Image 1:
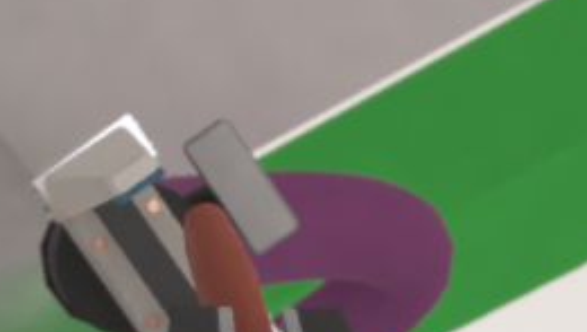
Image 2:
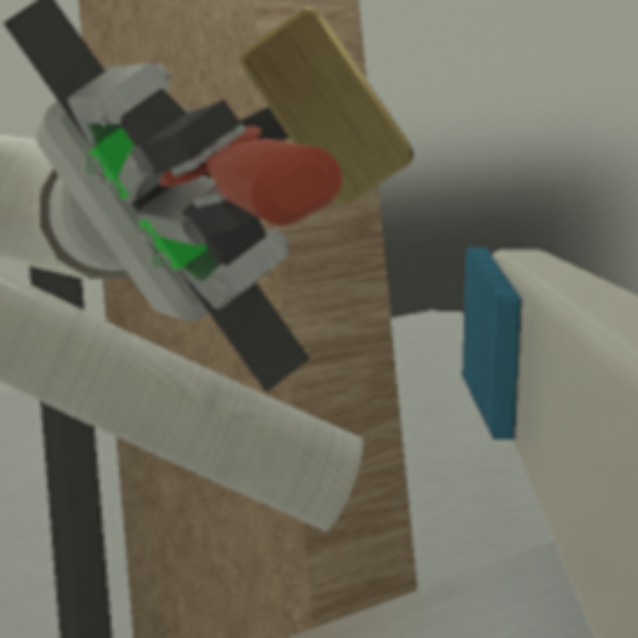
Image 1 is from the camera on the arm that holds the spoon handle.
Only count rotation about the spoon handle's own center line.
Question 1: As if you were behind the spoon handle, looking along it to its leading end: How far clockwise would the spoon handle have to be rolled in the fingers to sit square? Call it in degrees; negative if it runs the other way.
6
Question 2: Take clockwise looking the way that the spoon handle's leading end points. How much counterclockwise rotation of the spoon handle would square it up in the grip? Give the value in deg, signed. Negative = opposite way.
-6
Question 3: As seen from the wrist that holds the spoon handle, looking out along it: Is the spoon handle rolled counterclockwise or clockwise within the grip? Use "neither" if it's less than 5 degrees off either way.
Counterclockwise
